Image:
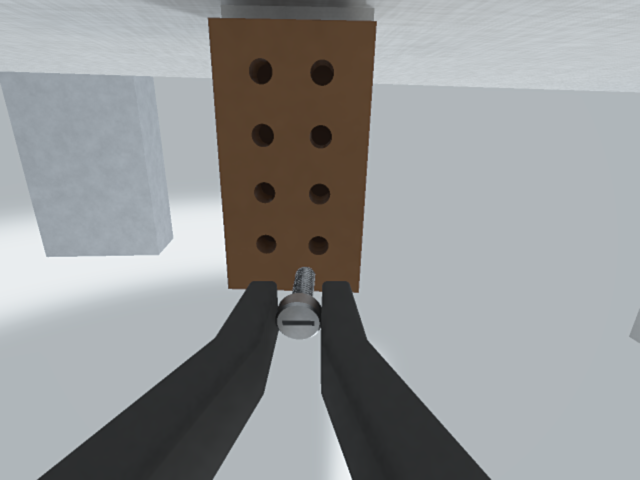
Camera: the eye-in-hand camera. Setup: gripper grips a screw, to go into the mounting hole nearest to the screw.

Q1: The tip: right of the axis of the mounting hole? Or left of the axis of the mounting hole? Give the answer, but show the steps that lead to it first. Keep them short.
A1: Tip at [305, 274], mounting hole at [318, 245]
Gap along the axis ≈ 16.5 mm
Pushed straight in, it lands at [308, 254]
Its miss has a component of 9.1 px left
Scale that way ≈ 2.92 px/mm
Offset = 9.1 / 2.92 = 3.1 mm
Final answer: Left
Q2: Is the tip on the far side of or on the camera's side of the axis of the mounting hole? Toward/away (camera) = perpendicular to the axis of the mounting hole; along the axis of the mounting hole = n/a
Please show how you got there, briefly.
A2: Tip at [305, 274], mounting hole at [318, 245]
Gap along the axis ≈ 16.5 mm
Pushed straight in, it lands at [308, 254]
Its miss has a component of 9.5 px away from the camera
Scale that way ≈ 2.72 px/mm
Offset = 9.5 / 2.72 = 3.5 mm
Final answer: Far side
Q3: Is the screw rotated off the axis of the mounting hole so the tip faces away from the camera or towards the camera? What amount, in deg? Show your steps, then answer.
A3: Tip at [305, 274]
20 mm back along its center line: [299, 317]
If it were straight, that would be at [300, 310]
The difference has a component of 7.3 px away from the camera
At about 3.53 px/mm, that's 7.3 / 3.53 = 2.1 mm
Its rear end leans asin(2.1 / 20) = 6° that way, so its tip points towards the camera
Final answer: Towards, 6°
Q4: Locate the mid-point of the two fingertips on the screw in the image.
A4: [300, 307]
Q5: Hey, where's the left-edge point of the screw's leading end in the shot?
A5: [295, 273]
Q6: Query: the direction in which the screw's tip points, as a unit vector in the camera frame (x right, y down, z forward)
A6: [0.04, -0.43, 0.90]
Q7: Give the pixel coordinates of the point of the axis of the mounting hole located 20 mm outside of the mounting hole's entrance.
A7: [316, 270]
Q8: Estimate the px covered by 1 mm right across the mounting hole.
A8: 2.9
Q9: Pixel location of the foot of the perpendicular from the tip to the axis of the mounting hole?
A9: [317, 265]
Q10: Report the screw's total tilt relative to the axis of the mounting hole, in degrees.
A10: 6°
